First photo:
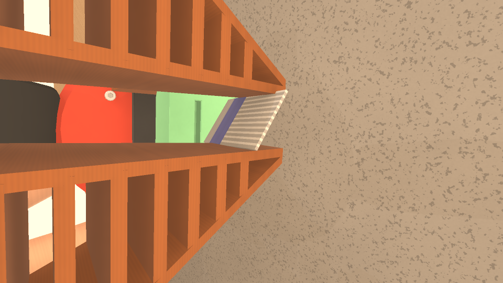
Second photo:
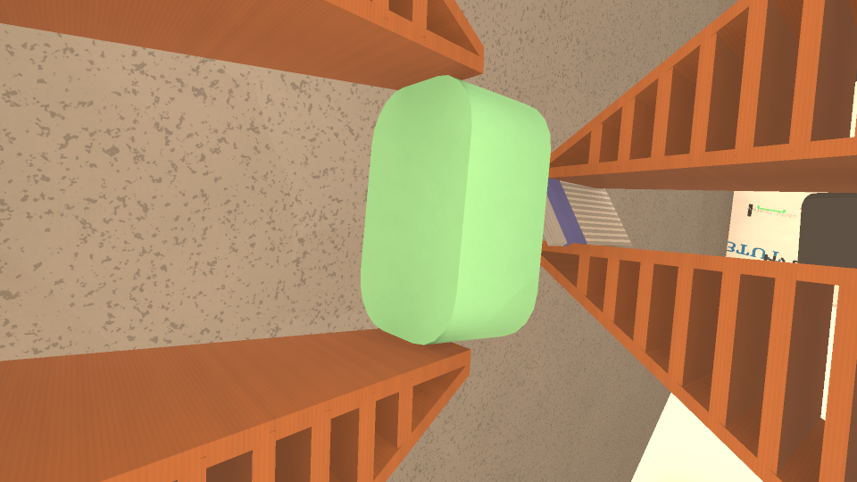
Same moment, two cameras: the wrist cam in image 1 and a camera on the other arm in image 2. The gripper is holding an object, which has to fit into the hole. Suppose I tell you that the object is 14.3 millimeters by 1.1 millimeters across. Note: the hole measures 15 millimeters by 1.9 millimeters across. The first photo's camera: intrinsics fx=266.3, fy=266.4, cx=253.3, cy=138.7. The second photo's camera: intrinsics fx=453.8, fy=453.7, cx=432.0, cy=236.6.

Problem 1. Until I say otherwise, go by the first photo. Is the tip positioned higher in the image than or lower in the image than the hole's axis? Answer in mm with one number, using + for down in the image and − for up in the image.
-1.5

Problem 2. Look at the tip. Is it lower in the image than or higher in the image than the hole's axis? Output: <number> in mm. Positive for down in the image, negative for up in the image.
-1.5

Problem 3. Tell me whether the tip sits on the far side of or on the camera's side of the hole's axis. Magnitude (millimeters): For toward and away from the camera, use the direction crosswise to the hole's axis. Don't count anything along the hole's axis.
1.5 mm to the far side

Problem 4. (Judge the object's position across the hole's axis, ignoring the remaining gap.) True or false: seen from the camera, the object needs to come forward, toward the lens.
True

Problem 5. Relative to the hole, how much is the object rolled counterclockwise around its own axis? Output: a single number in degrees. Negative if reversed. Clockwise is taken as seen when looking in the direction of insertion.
-31.4

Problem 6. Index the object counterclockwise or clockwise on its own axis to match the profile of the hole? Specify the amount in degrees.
31.4 degrees counterclockwise

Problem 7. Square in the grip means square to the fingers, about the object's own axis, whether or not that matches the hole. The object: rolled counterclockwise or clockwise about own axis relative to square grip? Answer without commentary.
Clockwise

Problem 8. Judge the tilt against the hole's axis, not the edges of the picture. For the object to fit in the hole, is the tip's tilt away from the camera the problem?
Yes

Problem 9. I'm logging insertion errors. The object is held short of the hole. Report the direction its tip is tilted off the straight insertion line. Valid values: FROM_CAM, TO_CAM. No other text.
FROM_CAM

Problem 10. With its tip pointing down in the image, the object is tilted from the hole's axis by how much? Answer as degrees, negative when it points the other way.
2.1

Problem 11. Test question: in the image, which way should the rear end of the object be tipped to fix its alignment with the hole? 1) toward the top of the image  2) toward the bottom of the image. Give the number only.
2
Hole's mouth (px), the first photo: [197, 125]
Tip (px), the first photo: [217, 121]
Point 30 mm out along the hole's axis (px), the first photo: [249, 129]
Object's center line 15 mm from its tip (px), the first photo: [244, 120]
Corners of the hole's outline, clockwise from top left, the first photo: [195, 100], [201, 101], [200, 148], [194, 148]
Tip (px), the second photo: [536, 208]
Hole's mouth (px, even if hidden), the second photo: [500, 211]
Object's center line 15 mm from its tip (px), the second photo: [586, 213]
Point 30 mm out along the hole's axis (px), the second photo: [602, 225]
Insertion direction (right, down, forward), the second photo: [-0.78, -0.06, -0.62]
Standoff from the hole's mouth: 10.7 mm
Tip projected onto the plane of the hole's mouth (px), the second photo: [494, 202]
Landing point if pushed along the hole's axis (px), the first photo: [202, 120]

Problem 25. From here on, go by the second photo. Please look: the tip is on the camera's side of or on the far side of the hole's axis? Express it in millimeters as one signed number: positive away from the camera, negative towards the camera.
1.7

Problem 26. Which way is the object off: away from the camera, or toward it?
away

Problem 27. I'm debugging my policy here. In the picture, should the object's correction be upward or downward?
Downward
